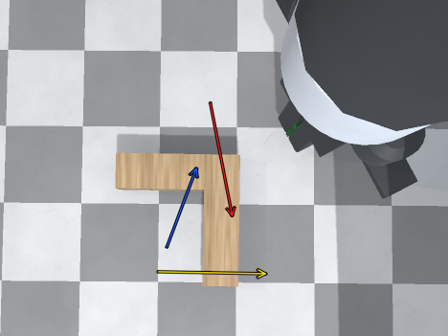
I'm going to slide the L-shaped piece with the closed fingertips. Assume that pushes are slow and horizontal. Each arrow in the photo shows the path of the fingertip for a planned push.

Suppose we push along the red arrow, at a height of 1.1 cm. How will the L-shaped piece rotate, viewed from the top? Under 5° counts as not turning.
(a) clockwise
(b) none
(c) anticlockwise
a
